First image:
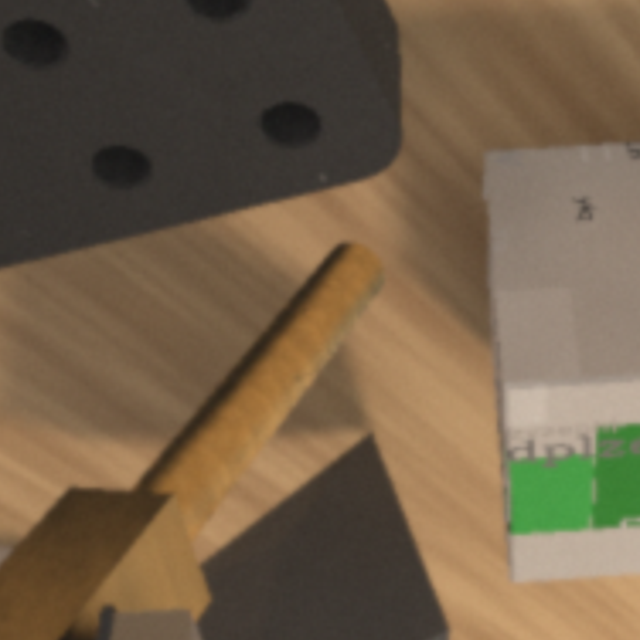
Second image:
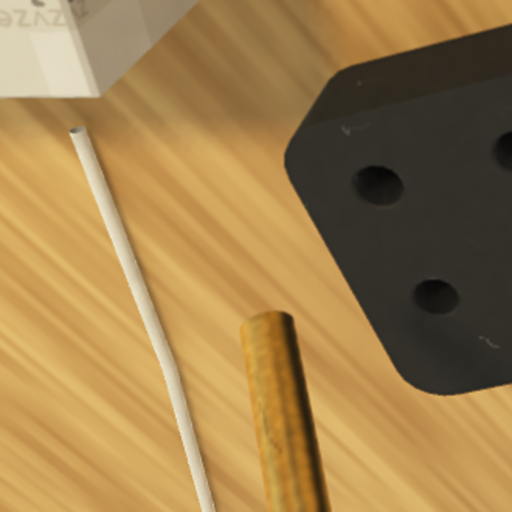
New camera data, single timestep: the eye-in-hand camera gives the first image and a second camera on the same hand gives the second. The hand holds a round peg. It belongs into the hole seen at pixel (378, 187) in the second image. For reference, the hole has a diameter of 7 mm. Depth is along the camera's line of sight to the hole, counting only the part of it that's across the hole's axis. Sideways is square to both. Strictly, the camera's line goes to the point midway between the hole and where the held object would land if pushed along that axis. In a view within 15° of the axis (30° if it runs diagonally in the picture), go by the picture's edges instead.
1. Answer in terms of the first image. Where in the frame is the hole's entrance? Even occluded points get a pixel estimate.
(289, 125)
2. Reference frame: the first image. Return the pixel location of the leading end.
(356, 269)
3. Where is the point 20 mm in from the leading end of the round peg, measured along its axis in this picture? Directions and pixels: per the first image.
(260, 390)
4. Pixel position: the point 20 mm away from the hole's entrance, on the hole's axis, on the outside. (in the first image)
(281, 265)
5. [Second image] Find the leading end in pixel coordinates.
(267, 326)
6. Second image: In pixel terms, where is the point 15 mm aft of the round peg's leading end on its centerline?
(286, 433)
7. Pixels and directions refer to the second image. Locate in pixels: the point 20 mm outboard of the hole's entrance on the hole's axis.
(337, 276)
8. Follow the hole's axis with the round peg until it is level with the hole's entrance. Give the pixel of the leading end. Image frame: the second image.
(326, 212)
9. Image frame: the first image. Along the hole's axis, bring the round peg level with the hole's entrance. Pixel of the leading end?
(358, 95)
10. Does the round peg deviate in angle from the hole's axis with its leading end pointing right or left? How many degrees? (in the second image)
30° left
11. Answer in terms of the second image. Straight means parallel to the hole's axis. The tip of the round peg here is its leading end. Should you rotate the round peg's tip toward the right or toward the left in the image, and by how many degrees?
Toward the right, 30°
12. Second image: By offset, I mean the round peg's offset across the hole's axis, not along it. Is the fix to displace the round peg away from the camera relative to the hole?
No
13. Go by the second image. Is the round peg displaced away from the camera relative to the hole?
Yes
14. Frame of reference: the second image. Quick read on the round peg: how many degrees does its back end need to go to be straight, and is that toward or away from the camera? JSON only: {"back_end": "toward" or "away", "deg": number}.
{"back_end": "toward", "deg": 5}
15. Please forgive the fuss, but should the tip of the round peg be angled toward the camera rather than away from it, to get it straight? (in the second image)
No
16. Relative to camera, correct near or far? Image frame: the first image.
Far
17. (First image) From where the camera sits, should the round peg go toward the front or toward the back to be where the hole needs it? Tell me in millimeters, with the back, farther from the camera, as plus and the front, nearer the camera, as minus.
+5.2 mm
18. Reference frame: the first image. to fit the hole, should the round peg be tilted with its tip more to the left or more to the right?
left
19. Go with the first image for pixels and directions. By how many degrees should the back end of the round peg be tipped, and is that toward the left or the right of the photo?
25°, toward the right.
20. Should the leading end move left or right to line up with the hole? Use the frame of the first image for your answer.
left
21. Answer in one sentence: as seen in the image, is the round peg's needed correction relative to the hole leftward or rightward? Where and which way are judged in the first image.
Its needed correction is leftward.
